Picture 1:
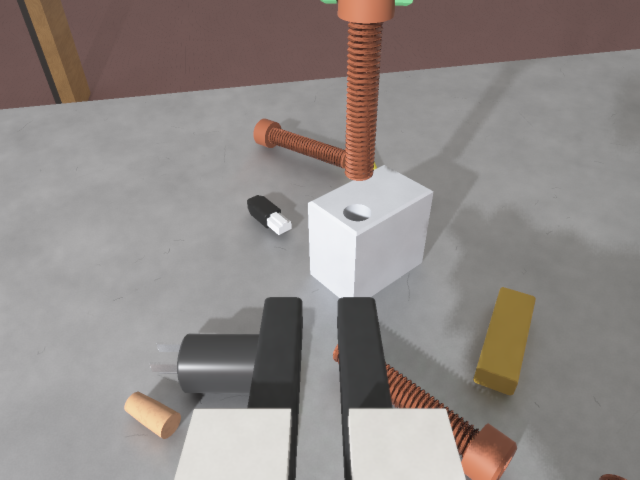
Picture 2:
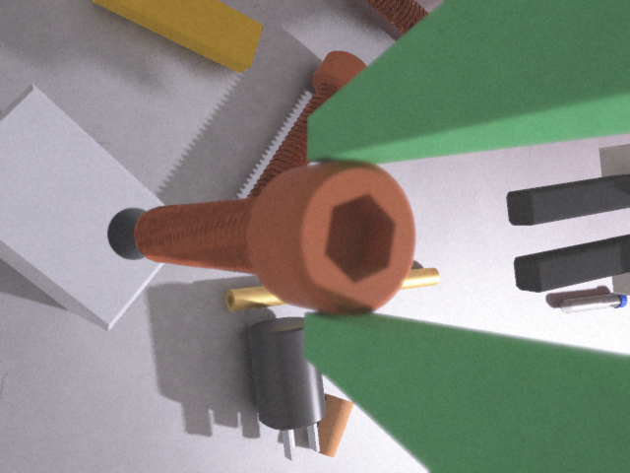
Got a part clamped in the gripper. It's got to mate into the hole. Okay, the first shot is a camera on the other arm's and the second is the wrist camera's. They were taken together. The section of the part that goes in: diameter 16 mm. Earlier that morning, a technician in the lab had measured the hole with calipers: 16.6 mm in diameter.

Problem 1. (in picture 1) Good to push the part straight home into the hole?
Yes. It's lined up and straight, so slide it straight in.
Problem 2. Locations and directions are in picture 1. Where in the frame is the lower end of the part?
(359,173)
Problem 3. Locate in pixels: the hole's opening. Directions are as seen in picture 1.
(357,212)
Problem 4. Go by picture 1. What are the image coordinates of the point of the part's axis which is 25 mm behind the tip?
(360,132)
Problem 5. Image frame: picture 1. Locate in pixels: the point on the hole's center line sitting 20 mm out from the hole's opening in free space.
(358,183)
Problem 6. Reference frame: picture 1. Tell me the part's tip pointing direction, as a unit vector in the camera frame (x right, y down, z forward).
[0.01, 0.77, 0.64]
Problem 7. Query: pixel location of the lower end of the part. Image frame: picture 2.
(160,234)
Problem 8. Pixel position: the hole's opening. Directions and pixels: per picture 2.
(134,233)
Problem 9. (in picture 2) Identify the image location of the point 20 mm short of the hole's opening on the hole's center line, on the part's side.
(153,234)
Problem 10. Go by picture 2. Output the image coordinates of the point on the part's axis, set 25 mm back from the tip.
(193,234)
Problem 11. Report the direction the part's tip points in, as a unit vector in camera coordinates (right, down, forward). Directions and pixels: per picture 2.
[-0.52, -0.01, 0.85]
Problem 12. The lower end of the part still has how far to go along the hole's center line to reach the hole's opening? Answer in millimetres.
26 mm
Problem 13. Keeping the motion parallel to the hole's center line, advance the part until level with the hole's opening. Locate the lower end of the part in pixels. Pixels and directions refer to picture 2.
(133,233)
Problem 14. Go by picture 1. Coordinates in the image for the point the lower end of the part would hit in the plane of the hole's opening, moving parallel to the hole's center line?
(357,212)
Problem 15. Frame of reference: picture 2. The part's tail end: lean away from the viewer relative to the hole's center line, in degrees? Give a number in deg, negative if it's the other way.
0
